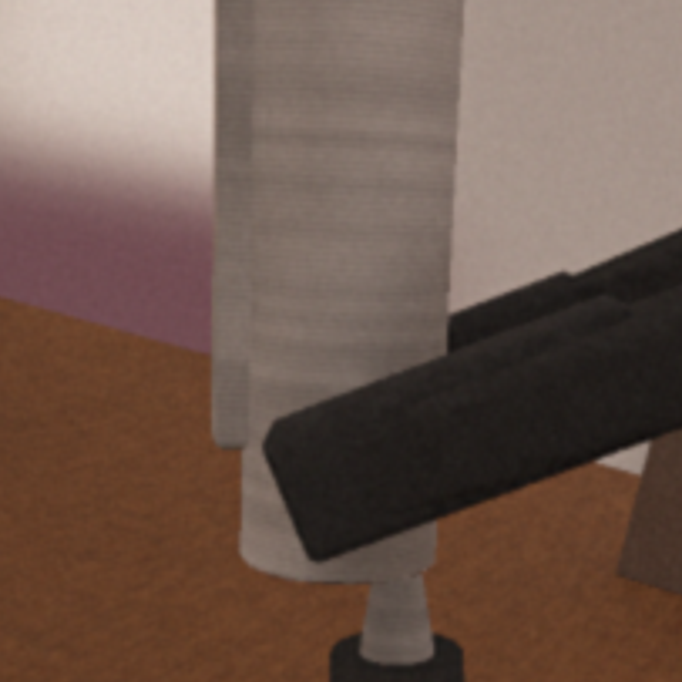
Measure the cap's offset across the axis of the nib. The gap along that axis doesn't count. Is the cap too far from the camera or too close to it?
Too close to the camera, by 3.0 mm.
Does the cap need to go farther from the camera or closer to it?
Farther from the camera, by 3.0 mm.
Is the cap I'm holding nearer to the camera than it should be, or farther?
It's nearer than it should be.
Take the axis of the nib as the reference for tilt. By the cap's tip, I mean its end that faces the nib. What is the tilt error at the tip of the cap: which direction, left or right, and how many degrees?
Left, 2°
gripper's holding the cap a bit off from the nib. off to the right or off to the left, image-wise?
to the left
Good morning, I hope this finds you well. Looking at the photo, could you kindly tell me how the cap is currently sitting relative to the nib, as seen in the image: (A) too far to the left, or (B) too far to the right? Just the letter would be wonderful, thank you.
A
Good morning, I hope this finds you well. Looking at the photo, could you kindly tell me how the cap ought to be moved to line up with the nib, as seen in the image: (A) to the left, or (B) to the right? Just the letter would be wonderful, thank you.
B
